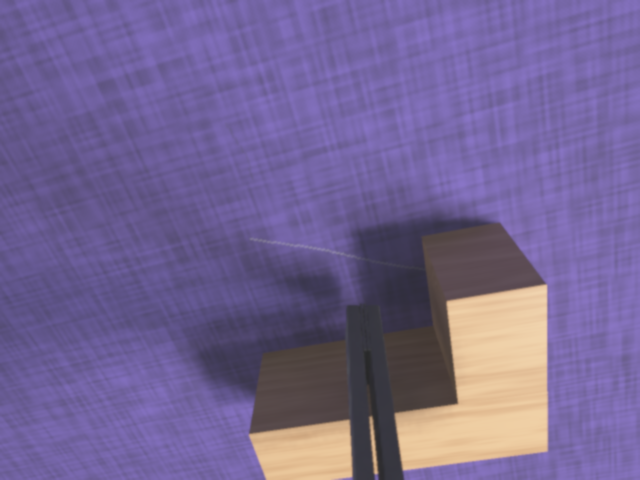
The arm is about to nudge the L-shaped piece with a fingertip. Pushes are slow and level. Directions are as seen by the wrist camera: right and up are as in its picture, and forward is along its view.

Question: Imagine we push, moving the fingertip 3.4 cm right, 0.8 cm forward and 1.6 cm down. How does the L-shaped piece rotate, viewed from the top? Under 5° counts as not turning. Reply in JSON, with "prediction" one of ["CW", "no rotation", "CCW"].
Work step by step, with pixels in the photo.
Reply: The push goes from (361, 320) to (471, 370).
In the photo, it goes mostly right.
The center of mass is at (415, 373). Projected to the push's height, it's at (414, 367).
The push's line passes above the center of mass.
Pushing right, above the center of mass, turns it clockwise.
Answer: {"prediction": "CW"}

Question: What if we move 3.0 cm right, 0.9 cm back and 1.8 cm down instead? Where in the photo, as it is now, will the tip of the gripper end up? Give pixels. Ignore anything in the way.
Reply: (477, 393)

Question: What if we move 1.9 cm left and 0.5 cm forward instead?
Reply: (294, 317)

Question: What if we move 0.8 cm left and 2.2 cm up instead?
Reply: (333, 243)
